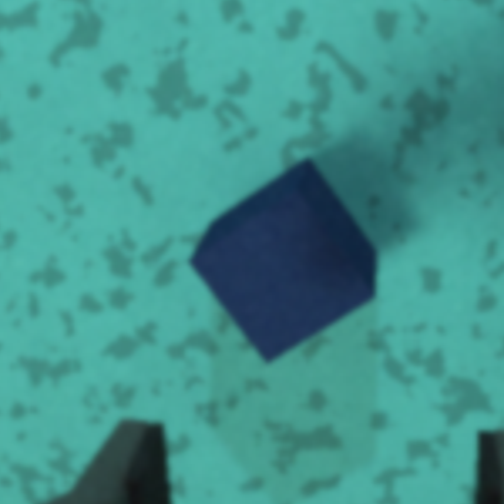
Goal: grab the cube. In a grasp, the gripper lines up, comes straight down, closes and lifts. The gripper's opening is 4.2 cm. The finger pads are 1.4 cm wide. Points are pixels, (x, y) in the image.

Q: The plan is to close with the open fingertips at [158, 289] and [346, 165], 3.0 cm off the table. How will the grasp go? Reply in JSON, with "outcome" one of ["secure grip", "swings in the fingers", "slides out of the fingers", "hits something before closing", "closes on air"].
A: {"outcome": "closes on air"}
